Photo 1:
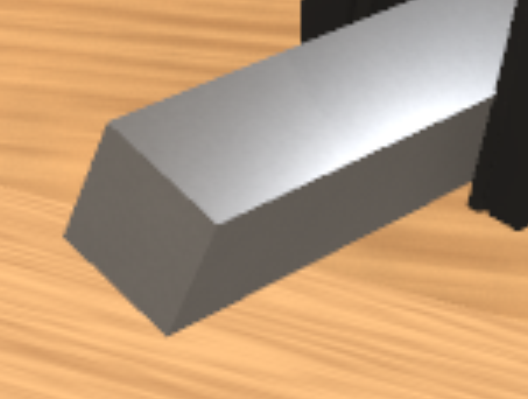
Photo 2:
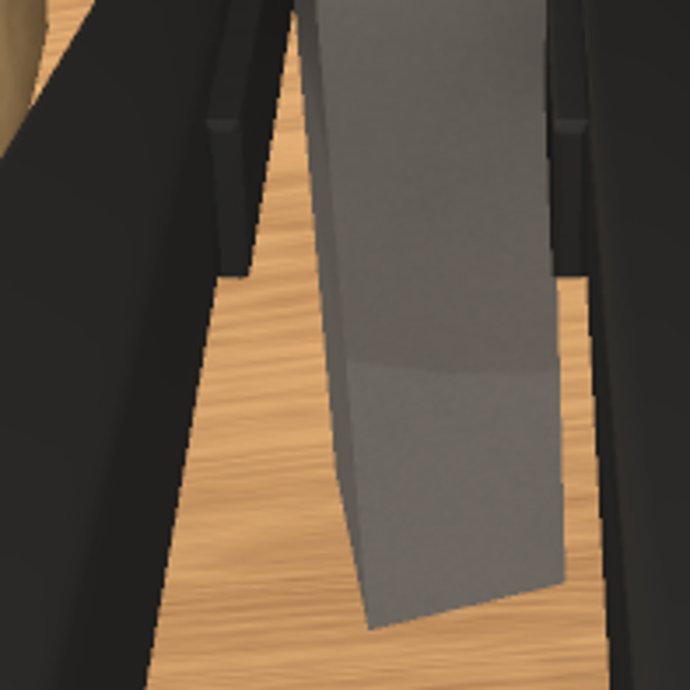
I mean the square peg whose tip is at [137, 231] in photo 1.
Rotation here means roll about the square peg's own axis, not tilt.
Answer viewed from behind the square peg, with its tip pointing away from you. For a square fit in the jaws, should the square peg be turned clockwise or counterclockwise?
clockwise
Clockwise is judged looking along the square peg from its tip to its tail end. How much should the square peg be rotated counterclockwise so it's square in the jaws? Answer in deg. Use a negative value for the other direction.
14
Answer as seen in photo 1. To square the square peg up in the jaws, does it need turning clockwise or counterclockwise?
counterclockwise
